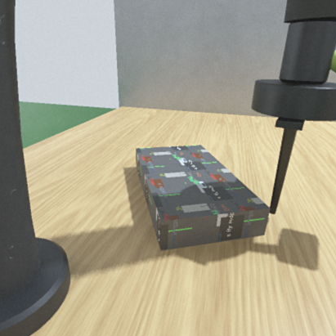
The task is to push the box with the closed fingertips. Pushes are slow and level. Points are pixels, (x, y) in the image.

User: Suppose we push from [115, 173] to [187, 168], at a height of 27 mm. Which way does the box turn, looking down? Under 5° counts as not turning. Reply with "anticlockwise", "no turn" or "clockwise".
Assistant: clockwise
